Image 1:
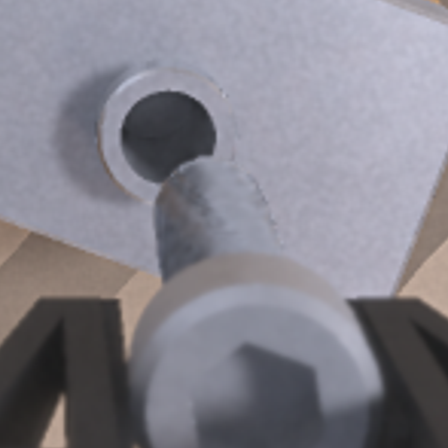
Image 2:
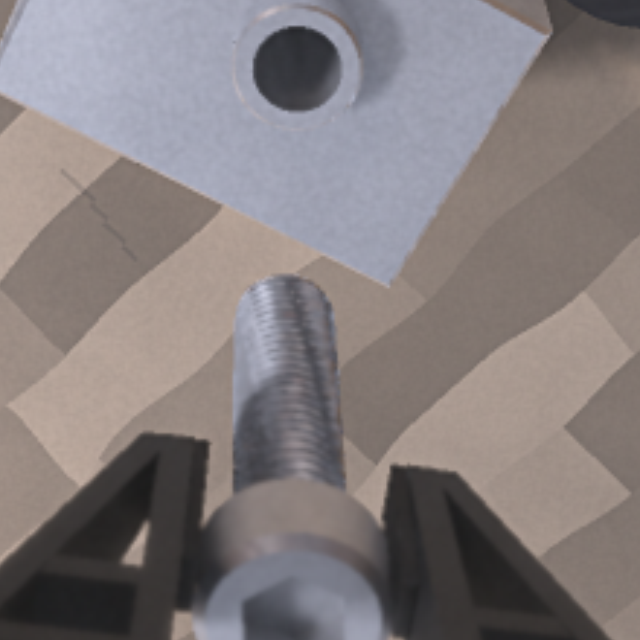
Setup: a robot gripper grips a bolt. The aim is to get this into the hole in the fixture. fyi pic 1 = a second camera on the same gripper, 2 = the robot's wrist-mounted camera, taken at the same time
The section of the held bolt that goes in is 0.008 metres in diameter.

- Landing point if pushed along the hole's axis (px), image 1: (165, 103)
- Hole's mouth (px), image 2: (297, 69)
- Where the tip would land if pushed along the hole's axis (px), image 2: (295, 100)
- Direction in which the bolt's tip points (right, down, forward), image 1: [0.03, -0.12, 0.99]
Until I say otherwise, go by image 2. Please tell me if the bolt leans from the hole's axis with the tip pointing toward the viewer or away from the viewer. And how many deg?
Away, 1°
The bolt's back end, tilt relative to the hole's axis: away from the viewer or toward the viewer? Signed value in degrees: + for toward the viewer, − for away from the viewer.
1
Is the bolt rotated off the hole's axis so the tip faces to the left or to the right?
Left
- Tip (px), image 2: (284, 316)
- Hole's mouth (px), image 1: (168, 138)
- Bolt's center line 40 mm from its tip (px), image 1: (255, 405)
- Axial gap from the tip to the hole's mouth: 45 mm
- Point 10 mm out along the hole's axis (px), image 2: (295, 108)
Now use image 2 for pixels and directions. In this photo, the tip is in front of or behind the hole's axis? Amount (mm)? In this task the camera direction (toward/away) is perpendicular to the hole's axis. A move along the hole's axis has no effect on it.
Behind, 3 mm
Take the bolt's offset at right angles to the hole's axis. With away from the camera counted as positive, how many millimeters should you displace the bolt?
-3 mm
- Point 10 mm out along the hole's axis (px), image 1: (176, 159)
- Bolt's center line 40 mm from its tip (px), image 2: (292, 614)
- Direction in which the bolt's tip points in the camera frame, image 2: [-0.02, -0.55, 0.84]
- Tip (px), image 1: (210, 211)
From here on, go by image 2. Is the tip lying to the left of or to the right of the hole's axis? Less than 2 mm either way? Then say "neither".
neither
